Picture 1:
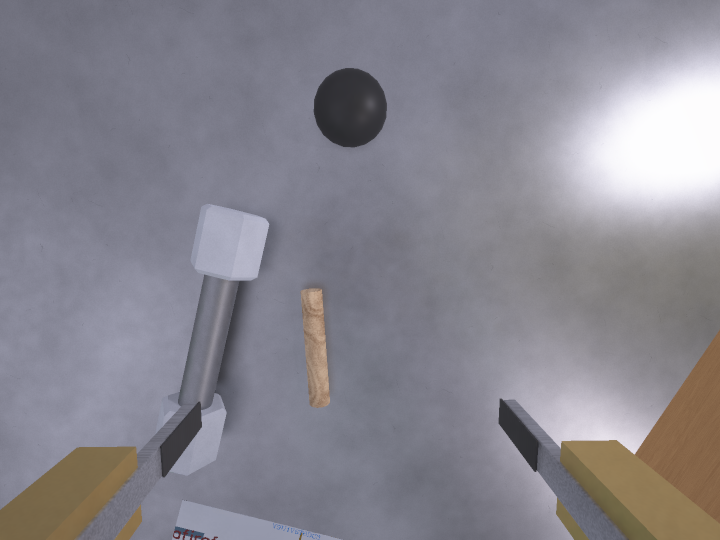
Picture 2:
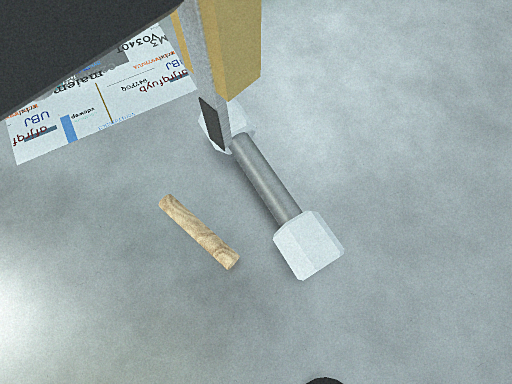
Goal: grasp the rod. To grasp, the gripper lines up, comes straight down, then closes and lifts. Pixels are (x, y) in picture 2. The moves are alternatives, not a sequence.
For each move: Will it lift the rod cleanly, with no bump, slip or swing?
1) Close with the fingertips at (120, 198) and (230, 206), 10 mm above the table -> No.
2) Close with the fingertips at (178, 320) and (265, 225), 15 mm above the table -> No.
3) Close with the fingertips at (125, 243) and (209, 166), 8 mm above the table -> Yes.
